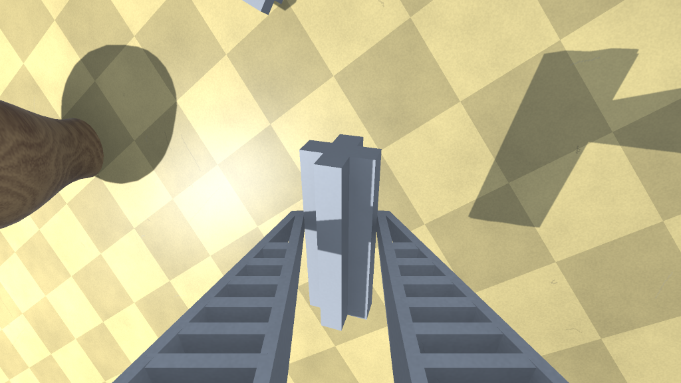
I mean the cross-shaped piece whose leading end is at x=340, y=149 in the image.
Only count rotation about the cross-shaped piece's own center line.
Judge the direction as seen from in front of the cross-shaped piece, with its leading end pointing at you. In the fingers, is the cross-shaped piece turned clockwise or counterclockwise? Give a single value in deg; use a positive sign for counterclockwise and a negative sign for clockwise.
-17.9
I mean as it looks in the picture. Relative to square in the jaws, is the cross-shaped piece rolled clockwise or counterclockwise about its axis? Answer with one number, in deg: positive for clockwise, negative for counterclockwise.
17.9
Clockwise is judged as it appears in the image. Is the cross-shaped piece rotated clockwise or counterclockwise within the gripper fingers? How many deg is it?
clockwise, 17.9°
